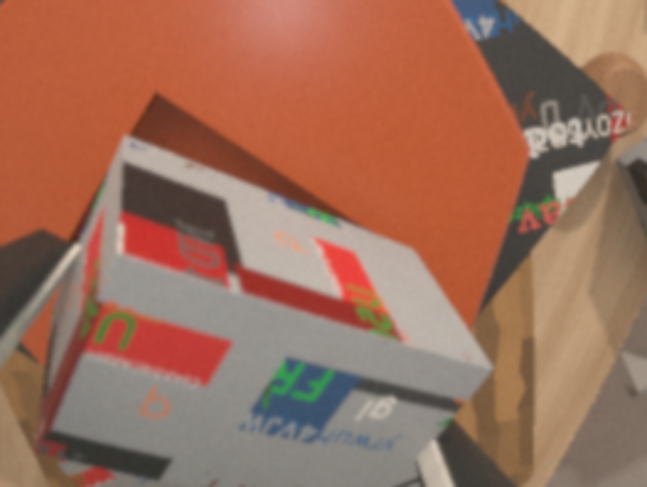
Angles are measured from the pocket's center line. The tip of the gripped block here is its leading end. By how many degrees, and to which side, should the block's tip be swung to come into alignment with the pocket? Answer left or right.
13.2 degrees, right
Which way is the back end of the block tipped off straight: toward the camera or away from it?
The back end is tipped away from the camera.
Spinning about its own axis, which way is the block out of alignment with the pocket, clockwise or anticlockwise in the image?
It's out anticlockwise.
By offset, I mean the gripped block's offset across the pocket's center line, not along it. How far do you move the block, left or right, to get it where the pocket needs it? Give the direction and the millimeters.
0.8 mm left
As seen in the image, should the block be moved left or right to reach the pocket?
Left
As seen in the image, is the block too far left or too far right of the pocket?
Too far right
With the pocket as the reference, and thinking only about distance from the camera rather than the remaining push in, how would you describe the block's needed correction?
Further from the camera
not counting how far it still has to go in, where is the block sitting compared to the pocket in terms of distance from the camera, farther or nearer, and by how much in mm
nearer, 1.1 mm
